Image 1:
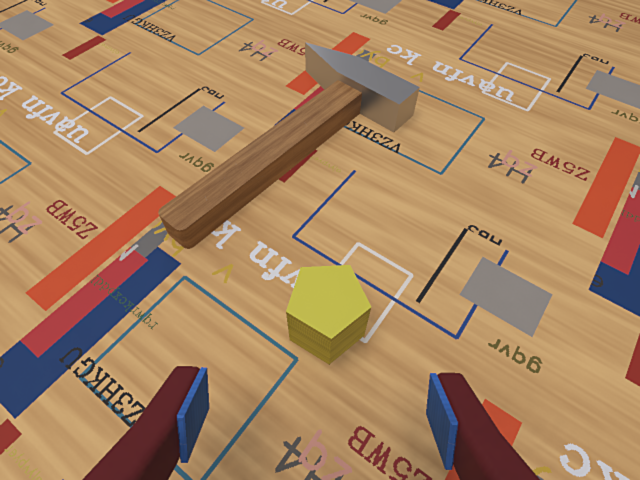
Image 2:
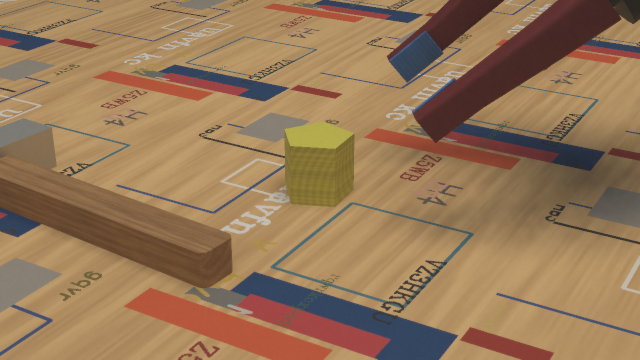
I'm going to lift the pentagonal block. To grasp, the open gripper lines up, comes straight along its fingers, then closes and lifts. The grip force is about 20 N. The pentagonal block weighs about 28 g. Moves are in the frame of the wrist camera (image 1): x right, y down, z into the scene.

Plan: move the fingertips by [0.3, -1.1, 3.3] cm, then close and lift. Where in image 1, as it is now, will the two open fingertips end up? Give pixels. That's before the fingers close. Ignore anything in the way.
[236, 335] and [414, 339]

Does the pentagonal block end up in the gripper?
No.
